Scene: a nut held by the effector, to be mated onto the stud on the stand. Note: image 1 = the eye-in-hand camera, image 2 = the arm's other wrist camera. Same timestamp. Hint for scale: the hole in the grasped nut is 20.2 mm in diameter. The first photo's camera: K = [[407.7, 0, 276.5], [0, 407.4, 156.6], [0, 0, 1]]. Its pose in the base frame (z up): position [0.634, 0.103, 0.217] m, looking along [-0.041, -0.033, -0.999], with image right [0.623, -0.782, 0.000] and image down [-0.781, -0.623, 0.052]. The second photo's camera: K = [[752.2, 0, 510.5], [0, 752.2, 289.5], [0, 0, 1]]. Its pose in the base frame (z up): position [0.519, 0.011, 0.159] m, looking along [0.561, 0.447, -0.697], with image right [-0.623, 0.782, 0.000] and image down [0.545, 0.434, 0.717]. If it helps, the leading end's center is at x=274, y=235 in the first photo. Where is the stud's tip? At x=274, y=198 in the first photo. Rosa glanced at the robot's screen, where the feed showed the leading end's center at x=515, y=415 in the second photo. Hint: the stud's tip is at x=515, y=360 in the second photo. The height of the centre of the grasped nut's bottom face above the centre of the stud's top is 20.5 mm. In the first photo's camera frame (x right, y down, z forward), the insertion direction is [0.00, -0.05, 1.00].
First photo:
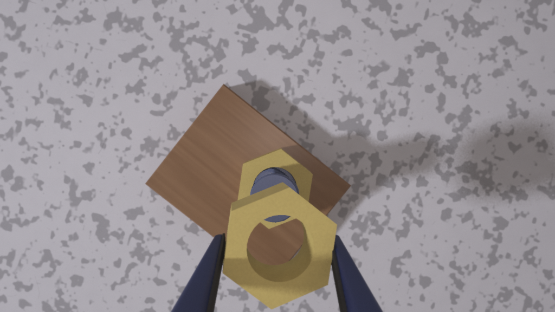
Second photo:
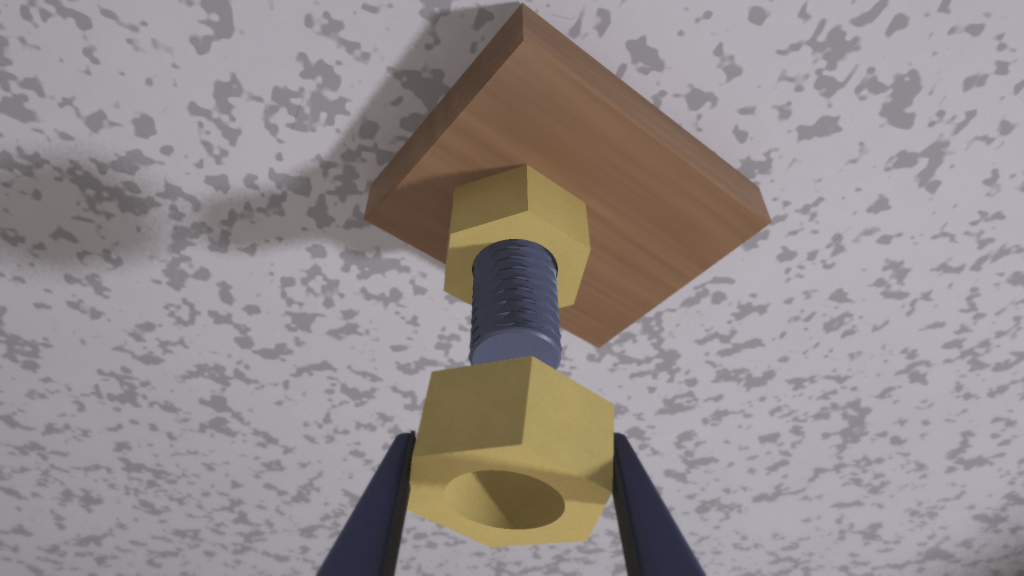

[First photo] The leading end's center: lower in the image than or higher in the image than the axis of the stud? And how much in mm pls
lower, 10 mm

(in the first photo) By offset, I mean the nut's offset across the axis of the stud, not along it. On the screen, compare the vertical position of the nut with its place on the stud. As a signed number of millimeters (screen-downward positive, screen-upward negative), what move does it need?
-10 mm

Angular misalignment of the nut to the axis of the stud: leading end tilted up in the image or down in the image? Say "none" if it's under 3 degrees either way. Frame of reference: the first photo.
none

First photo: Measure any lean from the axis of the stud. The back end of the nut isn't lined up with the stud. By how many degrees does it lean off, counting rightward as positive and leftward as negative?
+6°

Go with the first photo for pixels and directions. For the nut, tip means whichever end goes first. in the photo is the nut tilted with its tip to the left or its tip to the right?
left
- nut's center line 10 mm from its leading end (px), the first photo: x=277, y=242
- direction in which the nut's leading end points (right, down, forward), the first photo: [-0.11, -0.03, 0.99]
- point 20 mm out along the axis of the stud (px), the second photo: x=515, y=442
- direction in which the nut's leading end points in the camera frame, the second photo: [0.11, -0.73, 0.68]
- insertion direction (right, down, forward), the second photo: [0.00, -0.72, 0.70]
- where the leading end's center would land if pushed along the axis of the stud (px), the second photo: x=515, y=330
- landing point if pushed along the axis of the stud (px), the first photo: x=274, y=222
